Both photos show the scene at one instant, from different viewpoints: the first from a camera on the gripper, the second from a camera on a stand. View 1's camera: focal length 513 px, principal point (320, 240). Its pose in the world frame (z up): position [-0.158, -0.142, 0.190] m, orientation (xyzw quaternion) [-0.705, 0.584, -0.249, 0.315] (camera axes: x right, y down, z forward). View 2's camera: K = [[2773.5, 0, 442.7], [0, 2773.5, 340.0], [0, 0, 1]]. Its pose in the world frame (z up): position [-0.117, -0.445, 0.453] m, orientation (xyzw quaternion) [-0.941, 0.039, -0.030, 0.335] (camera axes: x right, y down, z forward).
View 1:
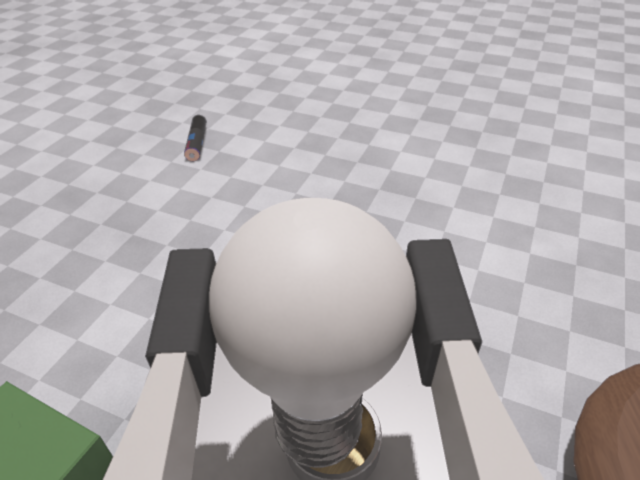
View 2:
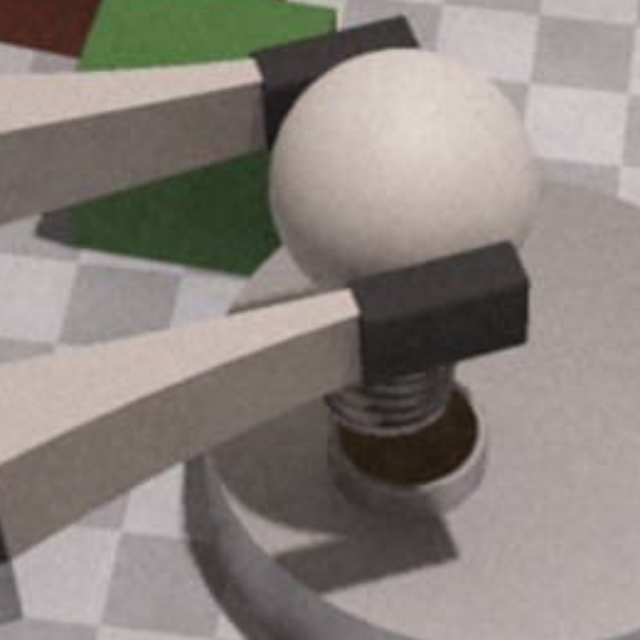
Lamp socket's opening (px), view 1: (332, 430)
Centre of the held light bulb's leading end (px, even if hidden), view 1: (318, 427)
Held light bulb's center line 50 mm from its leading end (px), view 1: (313, 314)
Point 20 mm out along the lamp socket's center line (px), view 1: (332, 396)
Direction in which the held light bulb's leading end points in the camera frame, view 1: [0.02, 0.77, 0.64]
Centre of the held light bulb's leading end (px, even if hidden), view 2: (384, 385)
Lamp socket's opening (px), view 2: (407, 428)
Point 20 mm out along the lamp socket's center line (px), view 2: (410, 362)
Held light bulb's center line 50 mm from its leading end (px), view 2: (401, 203)
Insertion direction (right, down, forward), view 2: [-0.03, 0.63, 0.77]
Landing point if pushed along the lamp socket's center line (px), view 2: (384, 413)
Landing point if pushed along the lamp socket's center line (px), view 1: (318, 441)
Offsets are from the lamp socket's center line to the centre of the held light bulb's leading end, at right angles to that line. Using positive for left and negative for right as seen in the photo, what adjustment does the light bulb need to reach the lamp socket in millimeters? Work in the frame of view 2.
-4.5 mm
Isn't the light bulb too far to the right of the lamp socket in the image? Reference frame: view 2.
No
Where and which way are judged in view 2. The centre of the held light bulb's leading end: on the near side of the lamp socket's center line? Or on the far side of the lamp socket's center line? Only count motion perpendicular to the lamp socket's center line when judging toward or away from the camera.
Far side
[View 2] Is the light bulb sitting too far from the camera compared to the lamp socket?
Yes
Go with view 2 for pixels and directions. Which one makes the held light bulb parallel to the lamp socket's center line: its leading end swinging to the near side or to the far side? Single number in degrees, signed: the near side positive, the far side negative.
-1
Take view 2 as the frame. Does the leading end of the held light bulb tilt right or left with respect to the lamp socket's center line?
Left
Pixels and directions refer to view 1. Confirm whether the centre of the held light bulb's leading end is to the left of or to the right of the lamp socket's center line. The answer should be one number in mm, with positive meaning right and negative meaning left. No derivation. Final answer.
-4.5
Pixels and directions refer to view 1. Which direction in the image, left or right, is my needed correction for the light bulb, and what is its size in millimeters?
Right, 4.5 mm
